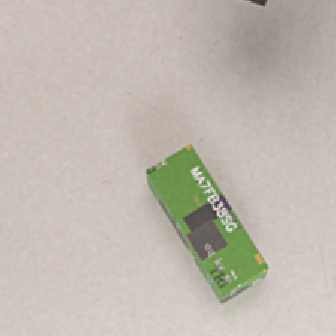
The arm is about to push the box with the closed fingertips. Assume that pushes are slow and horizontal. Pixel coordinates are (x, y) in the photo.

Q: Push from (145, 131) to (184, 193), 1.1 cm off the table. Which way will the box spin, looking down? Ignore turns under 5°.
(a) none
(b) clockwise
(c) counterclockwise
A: a

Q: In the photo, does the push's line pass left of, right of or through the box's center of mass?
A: Through it

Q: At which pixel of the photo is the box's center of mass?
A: (206, 225)
